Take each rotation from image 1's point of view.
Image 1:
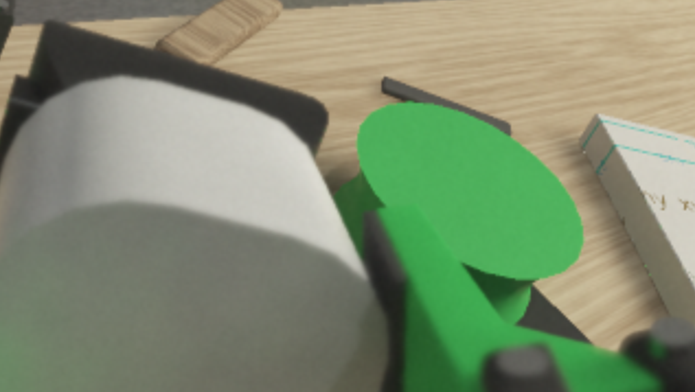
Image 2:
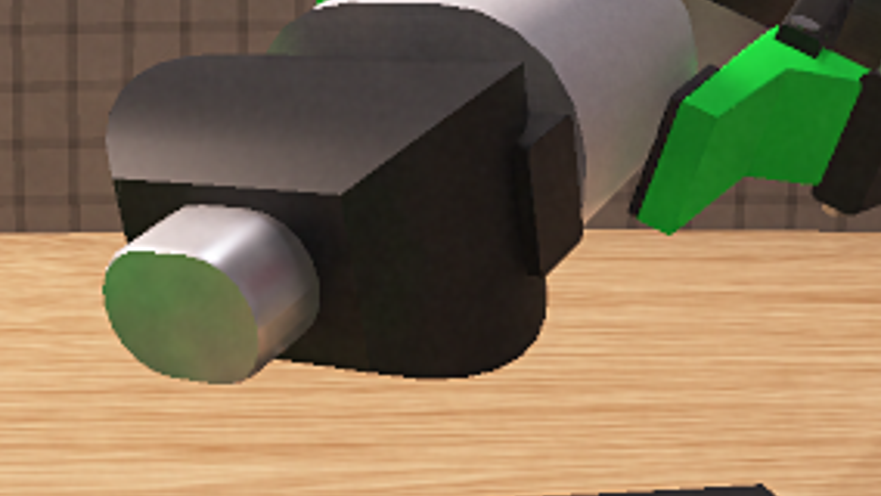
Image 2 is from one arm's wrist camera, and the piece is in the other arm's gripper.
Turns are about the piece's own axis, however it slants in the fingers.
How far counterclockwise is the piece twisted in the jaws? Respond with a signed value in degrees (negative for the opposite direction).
-23
